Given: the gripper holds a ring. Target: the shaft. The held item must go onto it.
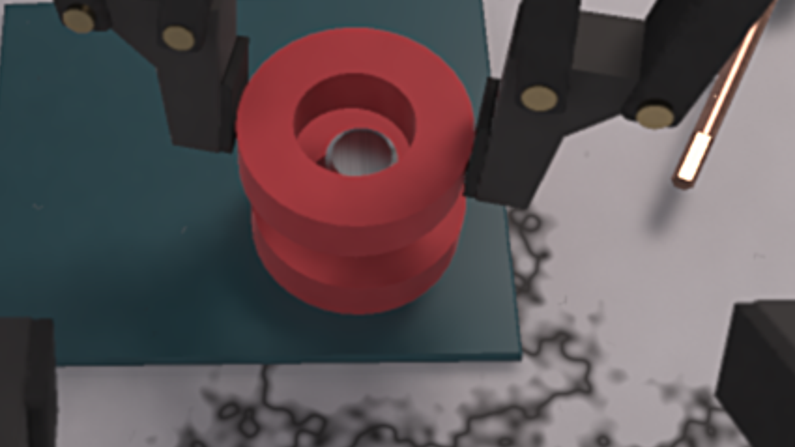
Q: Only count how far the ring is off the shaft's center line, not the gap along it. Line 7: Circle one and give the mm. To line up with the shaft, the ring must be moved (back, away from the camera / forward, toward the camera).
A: Back, away from the camera, 1.6 mm

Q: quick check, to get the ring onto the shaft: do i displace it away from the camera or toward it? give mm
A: away from the camera, 1.6 mm

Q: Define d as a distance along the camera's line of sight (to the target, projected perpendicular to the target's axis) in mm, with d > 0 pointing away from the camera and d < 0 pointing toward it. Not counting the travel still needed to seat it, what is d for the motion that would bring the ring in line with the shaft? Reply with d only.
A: 1.6

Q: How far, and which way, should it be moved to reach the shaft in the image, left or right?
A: 1.6 mm right

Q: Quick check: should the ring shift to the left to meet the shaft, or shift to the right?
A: It should shift to the right.

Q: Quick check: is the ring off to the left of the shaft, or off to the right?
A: It's off to the left.
